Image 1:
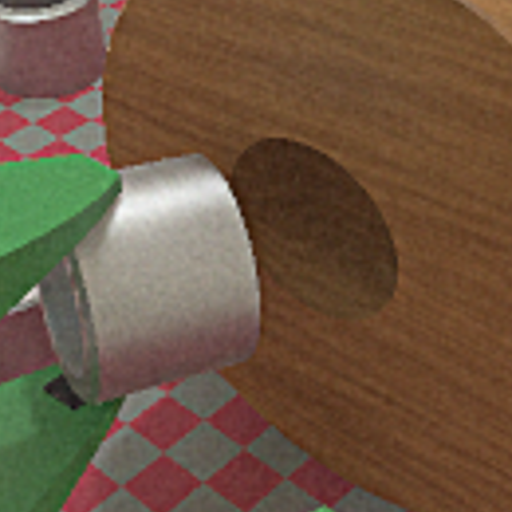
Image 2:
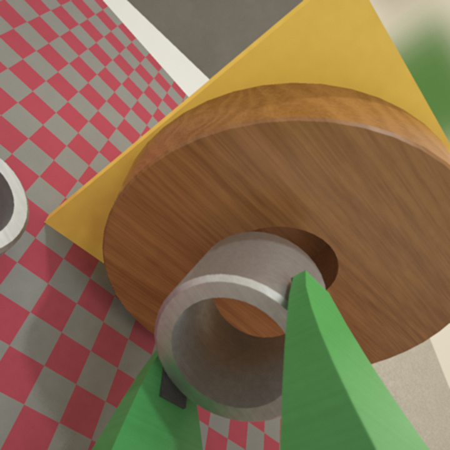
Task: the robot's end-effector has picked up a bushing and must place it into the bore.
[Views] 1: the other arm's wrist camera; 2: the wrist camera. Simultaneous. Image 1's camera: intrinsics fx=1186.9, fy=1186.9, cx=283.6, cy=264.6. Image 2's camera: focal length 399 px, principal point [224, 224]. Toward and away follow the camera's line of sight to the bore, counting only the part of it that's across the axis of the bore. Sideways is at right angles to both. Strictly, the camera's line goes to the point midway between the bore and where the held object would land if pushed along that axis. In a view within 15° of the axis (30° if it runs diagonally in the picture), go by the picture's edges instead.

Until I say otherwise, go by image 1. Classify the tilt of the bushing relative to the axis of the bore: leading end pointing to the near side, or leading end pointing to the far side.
near side
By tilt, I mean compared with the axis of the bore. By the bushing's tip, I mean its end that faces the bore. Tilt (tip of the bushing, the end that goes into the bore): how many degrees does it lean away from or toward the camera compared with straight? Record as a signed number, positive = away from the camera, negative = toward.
-12°
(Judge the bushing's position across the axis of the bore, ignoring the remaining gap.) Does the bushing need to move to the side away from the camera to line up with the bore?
No
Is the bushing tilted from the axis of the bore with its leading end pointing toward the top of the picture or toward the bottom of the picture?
down
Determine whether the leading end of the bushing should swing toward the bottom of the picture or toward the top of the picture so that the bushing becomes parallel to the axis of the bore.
up
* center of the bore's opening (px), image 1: [310, 232]
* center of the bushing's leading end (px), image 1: [216, 258]
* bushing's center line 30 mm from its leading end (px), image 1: [59, 297]
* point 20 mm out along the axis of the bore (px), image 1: [242, 288]
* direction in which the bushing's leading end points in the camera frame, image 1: [0.90, -0.23, 0.36]
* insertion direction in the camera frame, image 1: [0.63, -0.52, 0.58]
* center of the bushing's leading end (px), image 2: [258, 294]
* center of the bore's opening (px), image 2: [277, 270]
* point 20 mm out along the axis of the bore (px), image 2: [278, 319]
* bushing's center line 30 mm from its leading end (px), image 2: [230, 354]
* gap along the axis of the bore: 16 mm
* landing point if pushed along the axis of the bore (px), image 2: [259, 254]
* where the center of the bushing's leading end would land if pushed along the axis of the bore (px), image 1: [271, 214]
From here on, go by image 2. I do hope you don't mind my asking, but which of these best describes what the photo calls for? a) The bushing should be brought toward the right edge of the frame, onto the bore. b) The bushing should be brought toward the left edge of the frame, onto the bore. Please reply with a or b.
a
